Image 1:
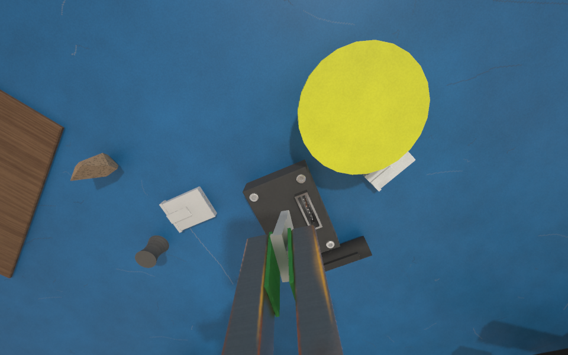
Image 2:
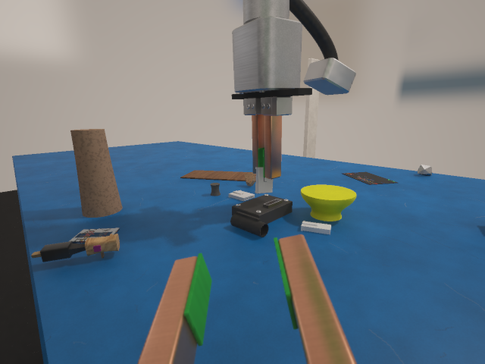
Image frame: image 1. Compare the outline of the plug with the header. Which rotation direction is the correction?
Counterclockwise
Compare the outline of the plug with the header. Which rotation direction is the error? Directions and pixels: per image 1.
Clockwise
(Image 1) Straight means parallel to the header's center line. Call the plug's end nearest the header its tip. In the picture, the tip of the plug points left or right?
right
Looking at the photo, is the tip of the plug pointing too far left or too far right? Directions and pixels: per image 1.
It's pointing too far right.
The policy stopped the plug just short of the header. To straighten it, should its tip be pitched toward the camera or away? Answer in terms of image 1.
Its tip should be pitched toward the camera.
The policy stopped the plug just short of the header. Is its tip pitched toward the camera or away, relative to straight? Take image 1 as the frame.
Its tip is pitched away from the camera.
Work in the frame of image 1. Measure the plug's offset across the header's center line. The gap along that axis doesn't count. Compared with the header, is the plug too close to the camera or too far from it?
Too far
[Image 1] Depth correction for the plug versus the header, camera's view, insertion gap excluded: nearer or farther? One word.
nearer
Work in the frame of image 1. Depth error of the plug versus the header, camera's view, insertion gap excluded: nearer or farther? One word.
farther
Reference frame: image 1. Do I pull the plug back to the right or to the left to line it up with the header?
right
